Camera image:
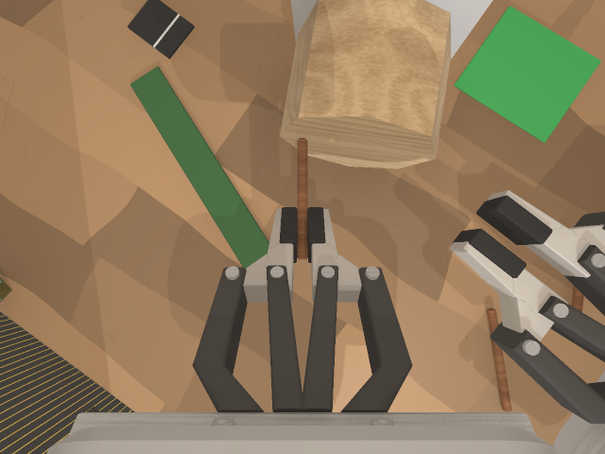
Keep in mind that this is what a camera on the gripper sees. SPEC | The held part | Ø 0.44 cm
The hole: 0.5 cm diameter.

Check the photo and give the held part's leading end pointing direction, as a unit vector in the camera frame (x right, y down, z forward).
[0.00, -1.00, 0.07]
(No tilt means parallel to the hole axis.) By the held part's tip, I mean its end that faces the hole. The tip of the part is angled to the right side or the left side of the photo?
It is angled to the left side.
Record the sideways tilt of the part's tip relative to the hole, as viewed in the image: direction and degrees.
Left, 9.5°
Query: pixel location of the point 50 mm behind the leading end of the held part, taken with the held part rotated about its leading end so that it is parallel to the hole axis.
(283, 253)
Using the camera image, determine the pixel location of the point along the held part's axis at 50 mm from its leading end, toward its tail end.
(302, 254)
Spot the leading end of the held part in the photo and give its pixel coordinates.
(302, 139)
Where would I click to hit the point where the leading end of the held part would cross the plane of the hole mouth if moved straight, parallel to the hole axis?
(303, 135)
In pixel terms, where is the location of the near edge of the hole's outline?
(333, 139)
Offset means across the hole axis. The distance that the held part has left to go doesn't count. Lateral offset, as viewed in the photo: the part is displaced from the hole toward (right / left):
Left
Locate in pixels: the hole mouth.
(332, 140)
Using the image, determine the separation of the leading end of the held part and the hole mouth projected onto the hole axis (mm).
1.6 mm
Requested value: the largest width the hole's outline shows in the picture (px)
11 px
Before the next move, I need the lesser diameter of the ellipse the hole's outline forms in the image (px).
4 px
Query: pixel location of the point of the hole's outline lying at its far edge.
(332, 142)
